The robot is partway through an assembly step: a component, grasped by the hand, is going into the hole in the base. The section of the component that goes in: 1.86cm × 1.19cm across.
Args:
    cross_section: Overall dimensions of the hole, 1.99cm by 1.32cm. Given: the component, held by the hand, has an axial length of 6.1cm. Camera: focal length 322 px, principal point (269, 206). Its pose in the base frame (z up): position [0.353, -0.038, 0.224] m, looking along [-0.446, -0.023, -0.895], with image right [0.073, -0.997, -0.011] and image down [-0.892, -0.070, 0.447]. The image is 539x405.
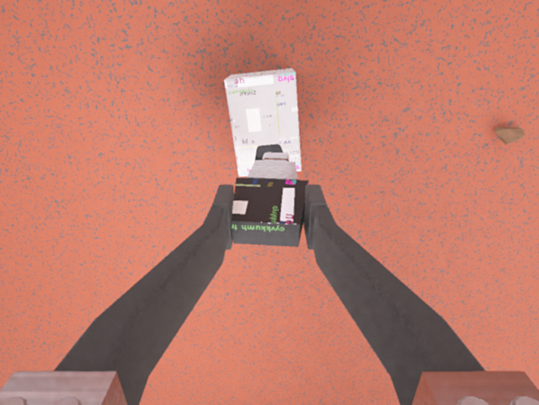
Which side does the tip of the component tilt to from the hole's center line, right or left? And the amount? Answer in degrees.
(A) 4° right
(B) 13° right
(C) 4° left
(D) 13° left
A
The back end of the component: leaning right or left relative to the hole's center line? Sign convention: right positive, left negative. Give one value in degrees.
-4
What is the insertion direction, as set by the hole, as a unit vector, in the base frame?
[0.00, 0.00, -1.00]
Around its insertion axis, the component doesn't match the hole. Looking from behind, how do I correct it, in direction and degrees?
Counter-clockwise by 6°
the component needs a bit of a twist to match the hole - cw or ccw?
ccw
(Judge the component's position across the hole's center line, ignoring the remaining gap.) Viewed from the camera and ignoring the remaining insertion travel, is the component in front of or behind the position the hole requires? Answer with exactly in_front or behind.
in_front
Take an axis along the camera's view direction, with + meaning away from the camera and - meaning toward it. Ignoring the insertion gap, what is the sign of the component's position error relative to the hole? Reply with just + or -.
-
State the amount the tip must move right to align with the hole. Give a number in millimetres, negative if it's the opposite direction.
-4
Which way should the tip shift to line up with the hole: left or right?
Left
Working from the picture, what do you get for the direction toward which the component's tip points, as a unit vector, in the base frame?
[0.14, -0.07, -0.99]
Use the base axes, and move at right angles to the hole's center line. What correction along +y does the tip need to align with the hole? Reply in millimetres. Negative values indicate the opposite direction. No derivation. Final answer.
+4
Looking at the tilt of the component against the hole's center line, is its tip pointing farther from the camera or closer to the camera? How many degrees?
Closer, 8°
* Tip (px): (276, 162)
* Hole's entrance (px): (269, 155)
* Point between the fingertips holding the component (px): (269, 206)
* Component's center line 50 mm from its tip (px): (268, 217)
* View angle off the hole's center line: 18°
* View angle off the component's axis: 27°
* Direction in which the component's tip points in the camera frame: [0.09, -0.56, 0.83]
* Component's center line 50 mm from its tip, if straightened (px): (277, 203)
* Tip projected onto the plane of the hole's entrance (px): (276, 148)
